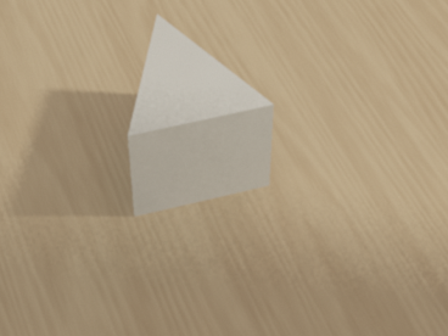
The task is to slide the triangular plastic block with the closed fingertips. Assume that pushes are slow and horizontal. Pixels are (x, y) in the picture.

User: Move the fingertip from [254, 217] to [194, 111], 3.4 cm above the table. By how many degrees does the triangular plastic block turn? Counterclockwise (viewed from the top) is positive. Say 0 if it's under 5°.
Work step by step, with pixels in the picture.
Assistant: In the picture, it goes mostly up.
The center of mass is at [187, 124]. Projected to the push's height, it's at [186, 95].
The push's line passes through the center of mass.
Pushing up, through the center of mass, slides it with almost no turn.
Answer: 0
